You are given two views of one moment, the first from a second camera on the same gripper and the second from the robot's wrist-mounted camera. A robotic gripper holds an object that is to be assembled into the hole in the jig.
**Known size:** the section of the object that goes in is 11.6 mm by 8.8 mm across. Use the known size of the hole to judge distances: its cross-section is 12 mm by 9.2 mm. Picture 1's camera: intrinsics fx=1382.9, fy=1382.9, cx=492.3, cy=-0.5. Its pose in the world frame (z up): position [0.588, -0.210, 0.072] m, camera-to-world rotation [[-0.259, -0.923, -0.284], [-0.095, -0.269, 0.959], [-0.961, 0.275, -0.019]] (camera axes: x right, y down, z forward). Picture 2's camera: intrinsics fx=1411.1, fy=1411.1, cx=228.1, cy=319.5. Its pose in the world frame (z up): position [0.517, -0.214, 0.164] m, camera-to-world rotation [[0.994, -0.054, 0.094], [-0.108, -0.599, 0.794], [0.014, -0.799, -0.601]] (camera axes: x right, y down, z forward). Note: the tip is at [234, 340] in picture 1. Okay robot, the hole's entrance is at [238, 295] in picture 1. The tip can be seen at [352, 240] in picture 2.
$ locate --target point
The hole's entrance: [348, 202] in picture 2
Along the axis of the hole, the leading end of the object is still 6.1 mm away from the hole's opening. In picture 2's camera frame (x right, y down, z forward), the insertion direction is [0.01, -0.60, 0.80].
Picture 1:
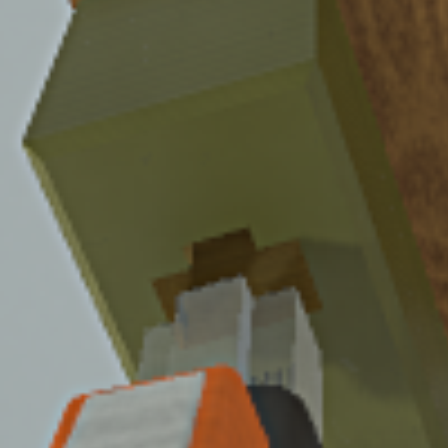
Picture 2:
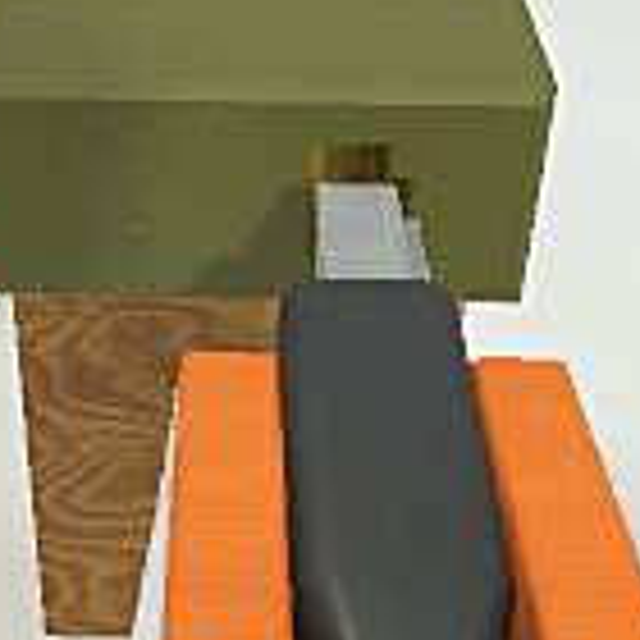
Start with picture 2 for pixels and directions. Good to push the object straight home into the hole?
Yes. It's lined up and straight, so slide it straight in.
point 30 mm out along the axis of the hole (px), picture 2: [372, 421]
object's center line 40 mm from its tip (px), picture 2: [390, 587]
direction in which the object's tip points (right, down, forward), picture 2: [0.01, -0.60, 0.80]
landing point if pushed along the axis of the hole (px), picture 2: [348, 202]
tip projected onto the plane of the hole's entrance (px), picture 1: [238, 295]
